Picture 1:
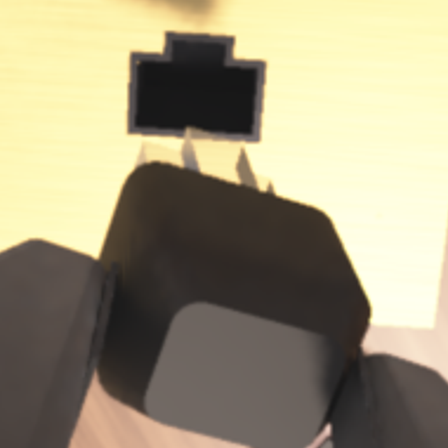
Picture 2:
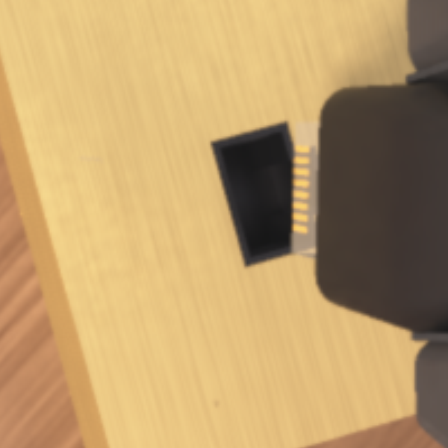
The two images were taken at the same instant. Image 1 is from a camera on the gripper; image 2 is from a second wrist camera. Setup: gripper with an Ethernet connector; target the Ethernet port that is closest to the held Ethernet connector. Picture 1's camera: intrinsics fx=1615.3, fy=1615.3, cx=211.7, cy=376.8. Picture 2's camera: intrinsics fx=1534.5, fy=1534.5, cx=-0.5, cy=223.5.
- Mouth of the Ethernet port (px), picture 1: x=195, y=97
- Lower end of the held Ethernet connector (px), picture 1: x=194, y=192
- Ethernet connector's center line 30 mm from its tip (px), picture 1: x=234, y=340
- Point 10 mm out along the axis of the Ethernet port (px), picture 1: x=193, y=128
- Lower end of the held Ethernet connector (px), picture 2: x=328, y=187
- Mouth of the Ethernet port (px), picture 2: x=266, y=193
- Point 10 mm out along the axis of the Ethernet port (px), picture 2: x=294, y=187
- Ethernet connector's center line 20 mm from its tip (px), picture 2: x=420, y=200
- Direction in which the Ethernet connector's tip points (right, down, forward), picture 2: [-0.14, -0.07, 0.99]
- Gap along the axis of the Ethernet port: 23.9 mm
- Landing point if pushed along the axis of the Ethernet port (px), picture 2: x=254, y=202
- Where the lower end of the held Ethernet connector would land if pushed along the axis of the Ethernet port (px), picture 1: x=200, y=112
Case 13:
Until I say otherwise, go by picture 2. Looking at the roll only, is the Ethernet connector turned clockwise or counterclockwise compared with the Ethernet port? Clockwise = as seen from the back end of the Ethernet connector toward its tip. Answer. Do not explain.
Clockwise
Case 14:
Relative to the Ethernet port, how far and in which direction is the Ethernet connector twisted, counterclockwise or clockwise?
It's twisted 15° clockwise.
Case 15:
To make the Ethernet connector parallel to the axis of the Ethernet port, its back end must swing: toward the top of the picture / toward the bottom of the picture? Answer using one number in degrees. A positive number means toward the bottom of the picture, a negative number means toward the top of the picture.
-7
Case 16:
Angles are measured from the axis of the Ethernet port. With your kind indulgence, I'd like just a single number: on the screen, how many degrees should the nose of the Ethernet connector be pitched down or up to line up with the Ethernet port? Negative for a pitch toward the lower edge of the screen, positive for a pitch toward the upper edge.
-7°
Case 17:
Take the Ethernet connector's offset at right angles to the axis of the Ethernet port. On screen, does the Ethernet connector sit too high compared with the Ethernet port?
No
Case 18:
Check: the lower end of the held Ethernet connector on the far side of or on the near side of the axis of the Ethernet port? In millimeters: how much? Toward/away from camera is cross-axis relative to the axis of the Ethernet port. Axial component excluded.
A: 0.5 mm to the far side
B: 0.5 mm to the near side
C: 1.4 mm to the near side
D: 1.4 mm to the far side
C
